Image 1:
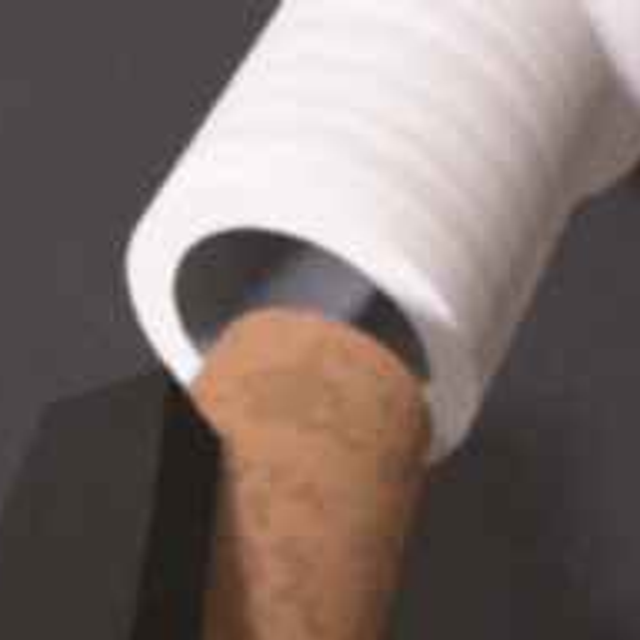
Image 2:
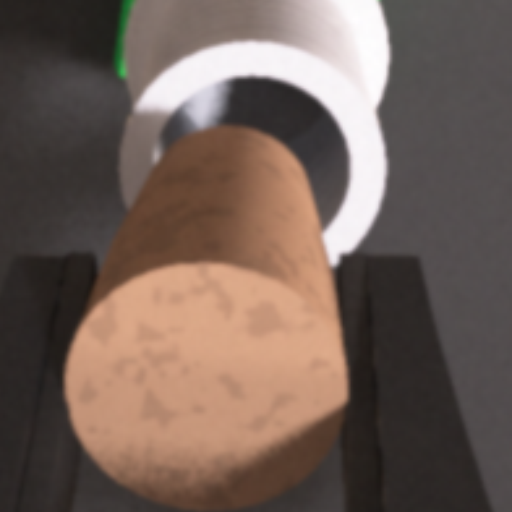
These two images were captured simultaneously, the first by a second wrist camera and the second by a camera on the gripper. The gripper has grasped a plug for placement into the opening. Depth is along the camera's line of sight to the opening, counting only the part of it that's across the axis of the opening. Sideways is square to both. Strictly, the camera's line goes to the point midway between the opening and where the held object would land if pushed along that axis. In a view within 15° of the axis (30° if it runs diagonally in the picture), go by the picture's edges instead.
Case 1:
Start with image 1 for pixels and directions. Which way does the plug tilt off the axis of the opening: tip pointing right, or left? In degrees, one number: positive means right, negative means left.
-2
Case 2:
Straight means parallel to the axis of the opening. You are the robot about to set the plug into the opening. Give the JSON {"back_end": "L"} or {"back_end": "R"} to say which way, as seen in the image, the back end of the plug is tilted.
{"back_end": "R"}
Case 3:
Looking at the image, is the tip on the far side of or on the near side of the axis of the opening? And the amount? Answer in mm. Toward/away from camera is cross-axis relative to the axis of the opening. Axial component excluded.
far side, 0.1 mm
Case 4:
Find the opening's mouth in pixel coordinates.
[301, 343]
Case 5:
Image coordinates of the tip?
[324, 398]
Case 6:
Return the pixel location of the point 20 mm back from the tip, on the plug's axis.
[213, 637]
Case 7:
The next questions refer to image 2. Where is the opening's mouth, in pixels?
[252, 169]
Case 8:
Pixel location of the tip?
[227, 202]
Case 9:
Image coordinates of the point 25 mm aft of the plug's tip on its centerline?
[209, 361]
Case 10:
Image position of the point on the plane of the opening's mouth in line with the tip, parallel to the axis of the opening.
[228, 190]
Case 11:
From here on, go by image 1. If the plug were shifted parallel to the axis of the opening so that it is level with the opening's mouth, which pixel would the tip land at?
[340, 368]
